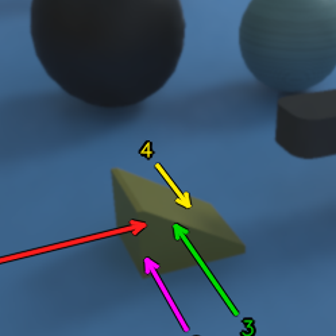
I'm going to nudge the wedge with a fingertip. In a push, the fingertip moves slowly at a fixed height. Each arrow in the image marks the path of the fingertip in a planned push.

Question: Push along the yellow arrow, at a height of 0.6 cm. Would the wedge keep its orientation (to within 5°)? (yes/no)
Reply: no
